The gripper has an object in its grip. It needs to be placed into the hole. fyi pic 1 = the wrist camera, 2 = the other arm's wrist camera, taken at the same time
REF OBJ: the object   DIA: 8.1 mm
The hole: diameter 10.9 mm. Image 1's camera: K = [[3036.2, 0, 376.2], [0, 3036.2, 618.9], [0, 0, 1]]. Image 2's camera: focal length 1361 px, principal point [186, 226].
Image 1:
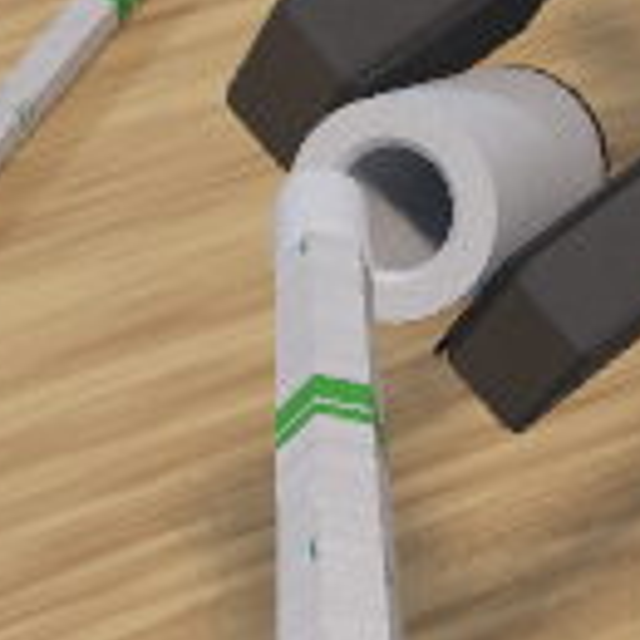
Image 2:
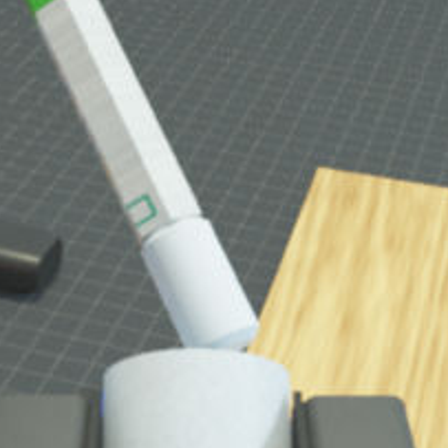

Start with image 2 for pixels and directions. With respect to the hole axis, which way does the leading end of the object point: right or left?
right

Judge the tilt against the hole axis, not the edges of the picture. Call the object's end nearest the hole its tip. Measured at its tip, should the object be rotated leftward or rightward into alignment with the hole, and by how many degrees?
Leftward, 25°

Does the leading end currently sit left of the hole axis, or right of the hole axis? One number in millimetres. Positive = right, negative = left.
3.4

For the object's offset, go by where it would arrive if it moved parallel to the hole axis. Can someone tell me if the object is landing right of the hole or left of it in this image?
It's landing right of it.

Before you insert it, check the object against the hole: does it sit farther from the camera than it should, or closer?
Farther

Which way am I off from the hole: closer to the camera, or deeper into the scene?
Deeper into the scene.

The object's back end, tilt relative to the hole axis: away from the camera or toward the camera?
toward

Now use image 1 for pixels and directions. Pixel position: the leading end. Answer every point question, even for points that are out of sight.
[321, 210]

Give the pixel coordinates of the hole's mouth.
[390, 210]

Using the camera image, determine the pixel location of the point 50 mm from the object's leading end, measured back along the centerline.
[332, 457]

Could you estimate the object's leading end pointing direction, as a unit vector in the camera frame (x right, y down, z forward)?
[-0.03, -0.47, 0.88]

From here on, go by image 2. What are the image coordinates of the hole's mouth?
[196, 379]

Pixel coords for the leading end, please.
[228, 350]

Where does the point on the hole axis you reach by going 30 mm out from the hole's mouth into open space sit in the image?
[195, 125]

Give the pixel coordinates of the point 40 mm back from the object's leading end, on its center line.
[79, 38]

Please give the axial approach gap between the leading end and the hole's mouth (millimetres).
4.3 mm

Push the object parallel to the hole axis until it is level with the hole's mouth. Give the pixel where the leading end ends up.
[229, 389]

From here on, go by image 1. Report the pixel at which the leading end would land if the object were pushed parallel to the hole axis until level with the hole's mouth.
[340, 203]

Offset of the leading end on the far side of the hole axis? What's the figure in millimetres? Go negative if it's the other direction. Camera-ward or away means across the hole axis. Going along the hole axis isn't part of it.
4.2
